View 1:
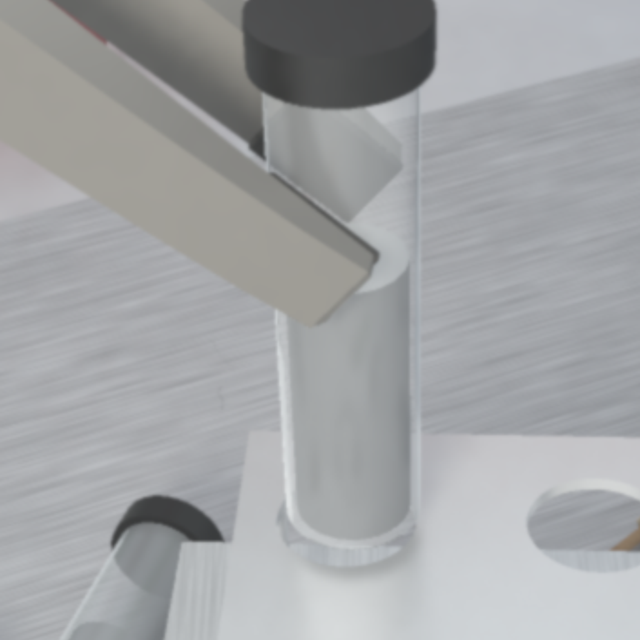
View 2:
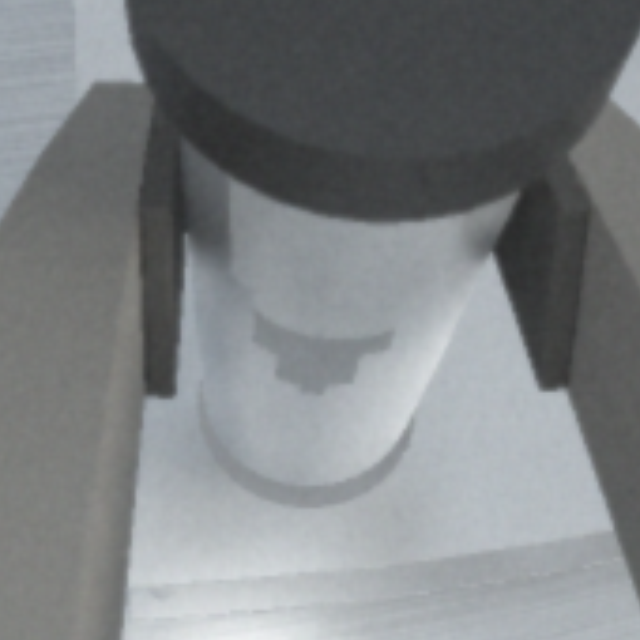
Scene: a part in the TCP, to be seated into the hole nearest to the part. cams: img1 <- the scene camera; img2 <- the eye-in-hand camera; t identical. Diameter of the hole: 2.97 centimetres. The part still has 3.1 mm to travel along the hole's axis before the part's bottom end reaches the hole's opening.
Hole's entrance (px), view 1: (346, 519)
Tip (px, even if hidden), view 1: (353, 508)
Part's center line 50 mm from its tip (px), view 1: (348, 314)
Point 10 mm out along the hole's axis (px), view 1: (345, 483)
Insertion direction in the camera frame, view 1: [0.04, 0.75, 0.66]
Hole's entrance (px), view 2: (307, 403)
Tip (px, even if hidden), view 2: (308, 386)
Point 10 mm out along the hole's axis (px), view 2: (311, 385)
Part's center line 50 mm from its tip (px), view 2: (330, 264)
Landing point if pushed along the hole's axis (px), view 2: (307, 392)
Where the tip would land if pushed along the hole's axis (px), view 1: (354, 519)
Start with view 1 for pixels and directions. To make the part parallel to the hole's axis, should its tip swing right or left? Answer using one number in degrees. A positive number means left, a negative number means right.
0
